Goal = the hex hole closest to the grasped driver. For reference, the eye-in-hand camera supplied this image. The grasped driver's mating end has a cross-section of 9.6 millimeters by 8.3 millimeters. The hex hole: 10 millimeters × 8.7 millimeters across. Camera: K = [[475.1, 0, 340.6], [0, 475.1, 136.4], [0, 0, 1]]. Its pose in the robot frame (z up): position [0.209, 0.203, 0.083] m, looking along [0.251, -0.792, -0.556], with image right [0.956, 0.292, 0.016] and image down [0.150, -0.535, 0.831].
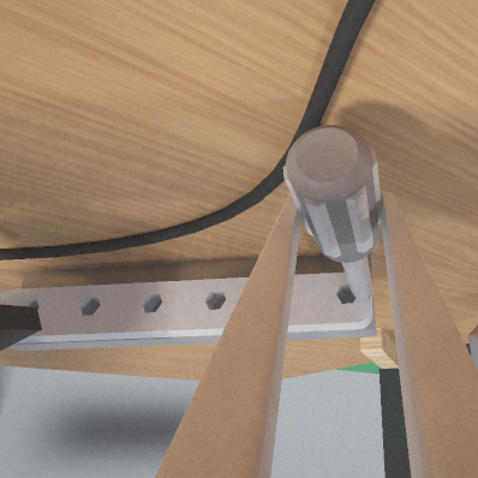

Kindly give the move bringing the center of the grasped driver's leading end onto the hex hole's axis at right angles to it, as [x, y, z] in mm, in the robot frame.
[-6.6, -2.8, 0.0]
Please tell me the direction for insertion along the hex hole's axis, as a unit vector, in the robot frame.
[0.40, -0.92, 0.00]
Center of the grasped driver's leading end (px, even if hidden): [363, 292]
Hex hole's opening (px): [347, 293]
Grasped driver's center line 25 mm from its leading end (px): [358, 275]
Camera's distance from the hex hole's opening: 22.4 cm
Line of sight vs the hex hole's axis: 16°
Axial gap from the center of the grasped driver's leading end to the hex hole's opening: 0.2 mm
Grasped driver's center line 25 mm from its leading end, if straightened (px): [358, 275]
